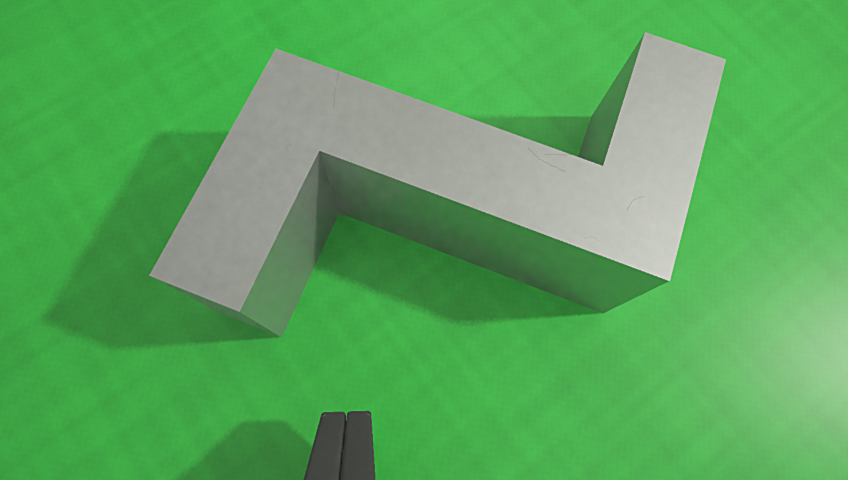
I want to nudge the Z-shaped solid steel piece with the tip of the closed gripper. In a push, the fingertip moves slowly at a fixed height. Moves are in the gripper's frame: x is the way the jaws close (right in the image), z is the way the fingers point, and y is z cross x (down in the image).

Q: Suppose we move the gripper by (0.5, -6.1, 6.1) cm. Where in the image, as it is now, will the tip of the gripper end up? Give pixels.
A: (375, 50)

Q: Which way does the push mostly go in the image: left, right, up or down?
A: up

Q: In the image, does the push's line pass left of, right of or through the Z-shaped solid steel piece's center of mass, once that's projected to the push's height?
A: Left of it

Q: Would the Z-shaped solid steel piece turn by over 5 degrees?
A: Yes.
